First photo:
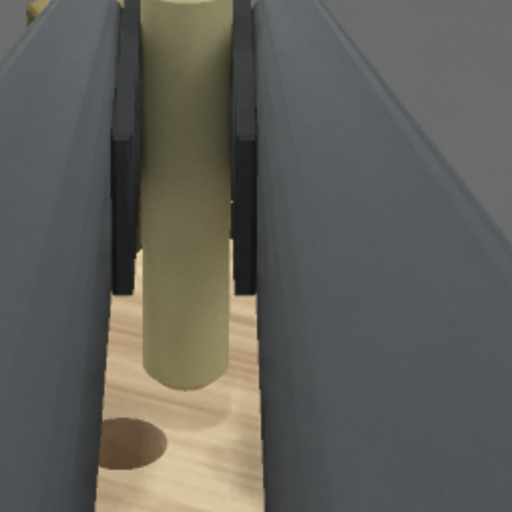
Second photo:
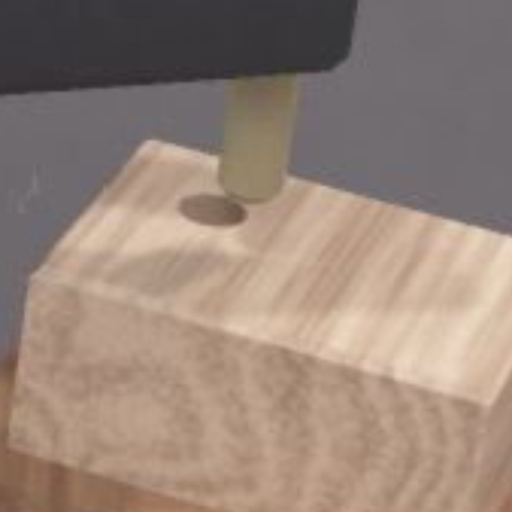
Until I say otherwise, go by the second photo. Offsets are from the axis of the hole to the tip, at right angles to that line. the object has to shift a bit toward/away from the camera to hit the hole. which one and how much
away, 5 mm

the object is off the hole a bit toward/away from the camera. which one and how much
toward, 5 mm

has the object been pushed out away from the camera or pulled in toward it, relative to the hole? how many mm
pulled in toward the camera, 5 mm

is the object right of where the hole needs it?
yes

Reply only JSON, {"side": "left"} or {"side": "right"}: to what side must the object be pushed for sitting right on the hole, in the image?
{"side": "left"}

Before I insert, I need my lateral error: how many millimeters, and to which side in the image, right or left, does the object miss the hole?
4 mm, right
